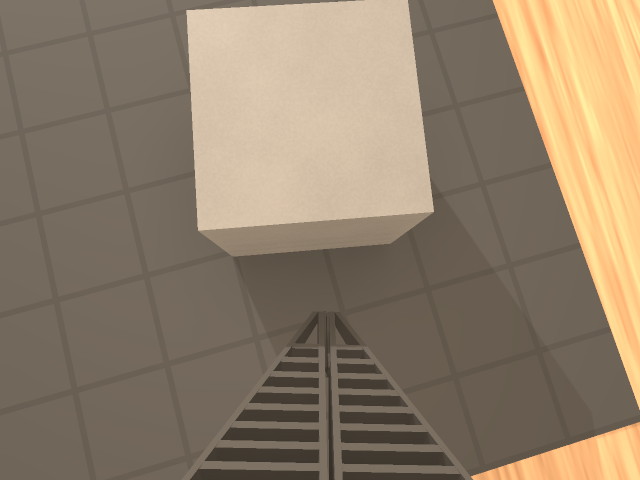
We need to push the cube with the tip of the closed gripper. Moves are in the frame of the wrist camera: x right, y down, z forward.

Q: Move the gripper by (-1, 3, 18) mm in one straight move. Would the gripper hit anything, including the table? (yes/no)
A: no
